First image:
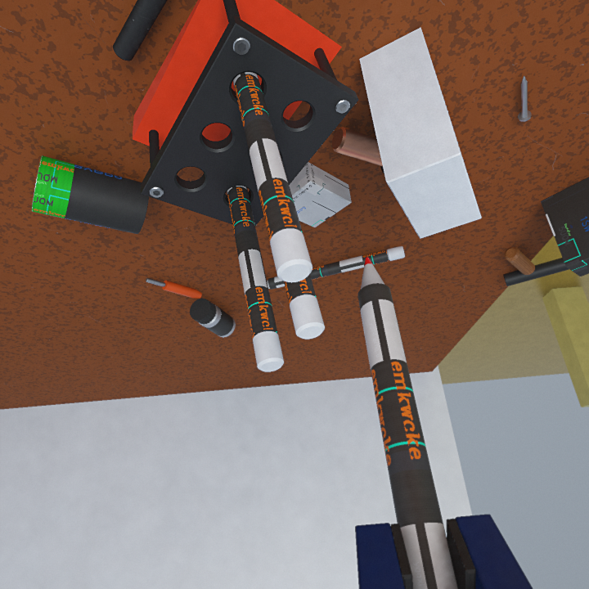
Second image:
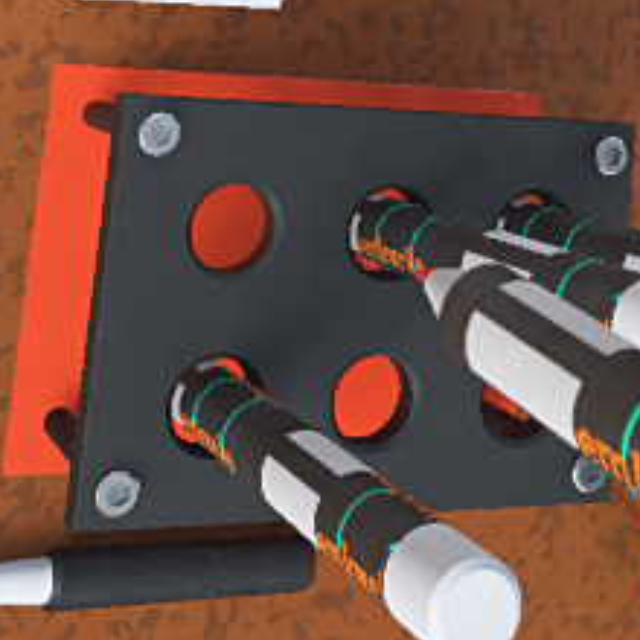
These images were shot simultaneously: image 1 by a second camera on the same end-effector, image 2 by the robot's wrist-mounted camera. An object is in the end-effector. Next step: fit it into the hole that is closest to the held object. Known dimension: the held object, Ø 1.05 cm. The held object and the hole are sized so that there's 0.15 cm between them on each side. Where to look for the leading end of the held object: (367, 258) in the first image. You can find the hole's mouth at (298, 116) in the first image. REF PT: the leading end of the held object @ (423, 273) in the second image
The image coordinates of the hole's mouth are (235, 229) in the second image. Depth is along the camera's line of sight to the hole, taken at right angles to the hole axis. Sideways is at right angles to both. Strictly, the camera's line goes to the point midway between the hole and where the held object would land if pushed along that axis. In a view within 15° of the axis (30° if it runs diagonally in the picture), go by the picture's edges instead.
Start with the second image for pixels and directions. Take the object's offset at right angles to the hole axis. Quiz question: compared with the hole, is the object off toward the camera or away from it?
Toward it
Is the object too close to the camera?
Yes.
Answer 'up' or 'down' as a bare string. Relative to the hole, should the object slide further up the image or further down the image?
down
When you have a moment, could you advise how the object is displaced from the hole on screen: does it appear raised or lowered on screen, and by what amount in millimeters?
Raised, 3.9 mm
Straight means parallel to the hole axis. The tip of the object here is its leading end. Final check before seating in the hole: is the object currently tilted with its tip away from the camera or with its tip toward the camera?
It is tilted with its tip 5.8° toward the camera.
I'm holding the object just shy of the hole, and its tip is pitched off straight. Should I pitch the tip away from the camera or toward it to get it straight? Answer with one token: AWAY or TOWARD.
AWAY
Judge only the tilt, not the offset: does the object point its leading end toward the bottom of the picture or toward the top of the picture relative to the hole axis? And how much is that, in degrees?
up, 6.0°
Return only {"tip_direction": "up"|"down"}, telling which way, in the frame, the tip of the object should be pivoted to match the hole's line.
{"tip_direction": "down"}
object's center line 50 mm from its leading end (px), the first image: (394, 394)
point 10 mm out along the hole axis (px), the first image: (303, 130)
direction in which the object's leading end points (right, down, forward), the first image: [-0.06, -0.80, 0.59]
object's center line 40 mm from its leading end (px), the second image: (612, 401)
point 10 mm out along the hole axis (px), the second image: (254, 237)
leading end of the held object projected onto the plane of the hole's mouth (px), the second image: (216, 192)
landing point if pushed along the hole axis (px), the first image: (313, 114)
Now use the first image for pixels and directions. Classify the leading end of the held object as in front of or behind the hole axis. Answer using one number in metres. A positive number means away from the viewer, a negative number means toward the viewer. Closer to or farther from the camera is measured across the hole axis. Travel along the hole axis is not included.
0.0023
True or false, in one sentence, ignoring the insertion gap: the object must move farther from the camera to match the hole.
False, it must not move farther from the camera.
